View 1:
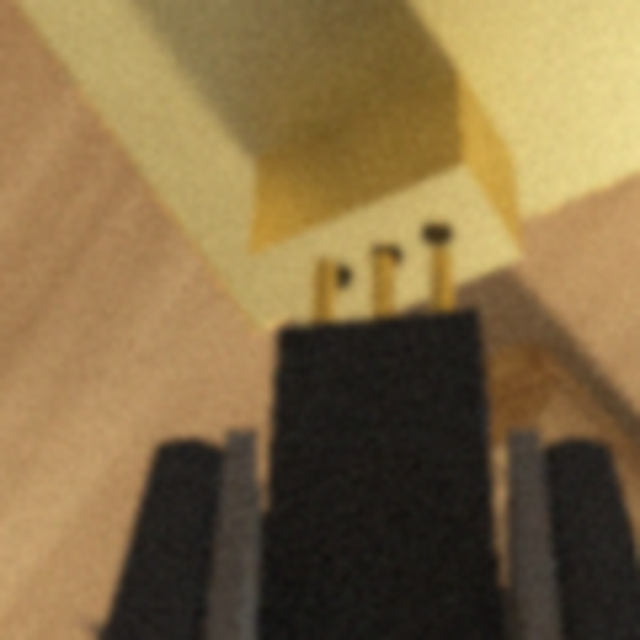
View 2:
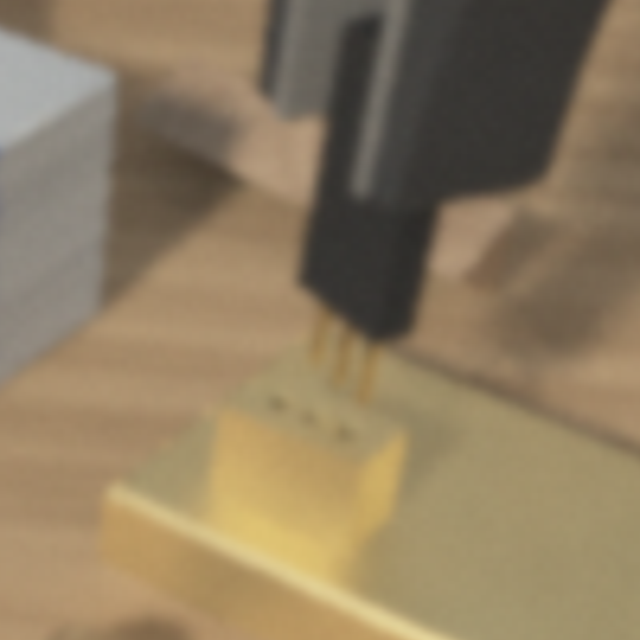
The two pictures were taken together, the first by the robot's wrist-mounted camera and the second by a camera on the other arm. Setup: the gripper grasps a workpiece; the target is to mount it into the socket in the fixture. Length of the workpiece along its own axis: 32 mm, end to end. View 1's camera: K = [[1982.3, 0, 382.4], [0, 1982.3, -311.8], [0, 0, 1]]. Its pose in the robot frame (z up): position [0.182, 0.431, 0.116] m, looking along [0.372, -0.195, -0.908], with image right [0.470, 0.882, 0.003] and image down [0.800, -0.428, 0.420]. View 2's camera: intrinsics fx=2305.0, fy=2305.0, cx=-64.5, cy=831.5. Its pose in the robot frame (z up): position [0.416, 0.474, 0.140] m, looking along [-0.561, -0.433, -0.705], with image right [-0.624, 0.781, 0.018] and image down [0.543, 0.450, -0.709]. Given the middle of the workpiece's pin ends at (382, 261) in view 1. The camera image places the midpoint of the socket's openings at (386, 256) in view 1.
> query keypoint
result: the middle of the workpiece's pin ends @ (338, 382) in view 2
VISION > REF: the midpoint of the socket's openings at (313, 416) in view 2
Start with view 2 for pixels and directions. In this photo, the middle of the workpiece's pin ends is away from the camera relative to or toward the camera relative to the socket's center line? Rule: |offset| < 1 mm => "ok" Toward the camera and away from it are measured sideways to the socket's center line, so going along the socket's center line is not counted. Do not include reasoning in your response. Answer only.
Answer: away
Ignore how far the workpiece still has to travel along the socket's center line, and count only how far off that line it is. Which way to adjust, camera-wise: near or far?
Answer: Near.
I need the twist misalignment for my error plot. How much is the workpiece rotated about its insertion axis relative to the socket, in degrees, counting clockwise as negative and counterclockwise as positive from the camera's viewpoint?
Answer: -22°
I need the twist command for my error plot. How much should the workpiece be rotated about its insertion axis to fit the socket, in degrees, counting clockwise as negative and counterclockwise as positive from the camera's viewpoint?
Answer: 22°
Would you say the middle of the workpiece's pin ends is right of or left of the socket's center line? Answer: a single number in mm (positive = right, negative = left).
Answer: 1.7
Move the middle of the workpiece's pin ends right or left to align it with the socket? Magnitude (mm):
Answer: left, 1.7 mm
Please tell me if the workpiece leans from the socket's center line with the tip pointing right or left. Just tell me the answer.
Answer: left
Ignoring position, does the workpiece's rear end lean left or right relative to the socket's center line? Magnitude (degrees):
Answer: right, 2 degrees
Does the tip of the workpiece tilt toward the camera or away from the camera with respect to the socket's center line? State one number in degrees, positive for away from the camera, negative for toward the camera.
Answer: -2
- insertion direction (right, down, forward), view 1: [0.00, -0.42, 0.91]
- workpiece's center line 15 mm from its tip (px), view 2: (369, 232)
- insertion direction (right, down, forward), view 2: [-0.02, 0.71, 0.71]
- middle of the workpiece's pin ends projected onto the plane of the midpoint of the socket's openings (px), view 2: (333, 409)
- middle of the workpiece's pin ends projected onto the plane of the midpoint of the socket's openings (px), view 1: (382, 228)
